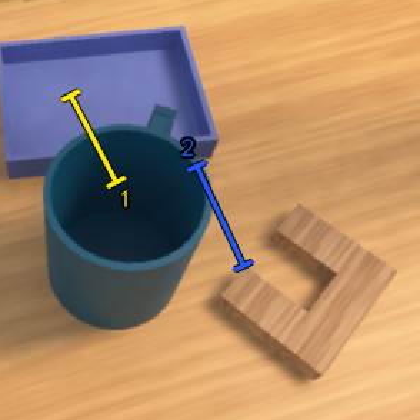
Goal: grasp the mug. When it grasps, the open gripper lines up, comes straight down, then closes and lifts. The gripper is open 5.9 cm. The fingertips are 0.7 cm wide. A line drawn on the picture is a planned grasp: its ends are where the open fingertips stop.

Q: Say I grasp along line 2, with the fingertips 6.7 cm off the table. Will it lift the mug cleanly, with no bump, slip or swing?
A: No.
